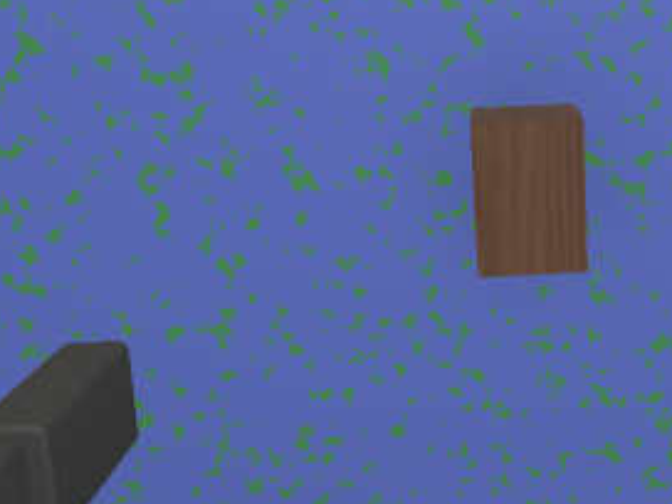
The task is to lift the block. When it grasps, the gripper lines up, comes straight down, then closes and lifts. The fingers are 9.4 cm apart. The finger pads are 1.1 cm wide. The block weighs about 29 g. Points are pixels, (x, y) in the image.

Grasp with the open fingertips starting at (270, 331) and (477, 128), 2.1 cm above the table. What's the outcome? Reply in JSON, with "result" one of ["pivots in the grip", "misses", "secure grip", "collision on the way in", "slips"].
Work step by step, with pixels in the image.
Way in: a finger hits the block at (495, 145).
Answer: {"result": "collision on the way in"}
